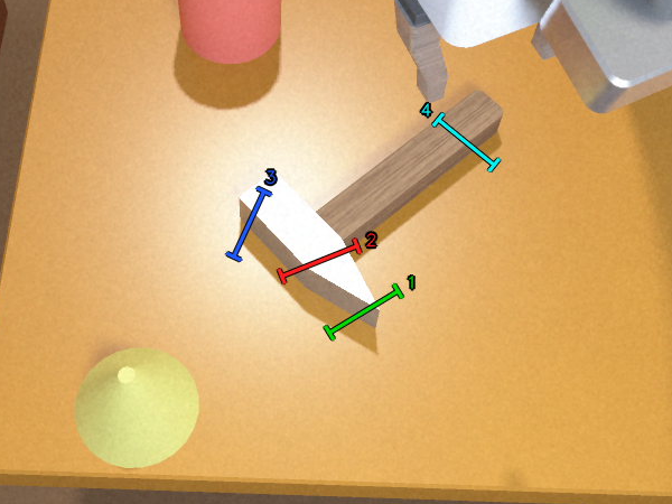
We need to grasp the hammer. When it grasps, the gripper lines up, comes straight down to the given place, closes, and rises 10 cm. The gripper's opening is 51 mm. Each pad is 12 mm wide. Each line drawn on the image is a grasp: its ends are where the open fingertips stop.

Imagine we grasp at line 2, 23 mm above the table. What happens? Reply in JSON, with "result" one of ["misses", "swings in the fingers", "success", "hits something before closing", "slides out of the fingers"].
{"result": "success"}
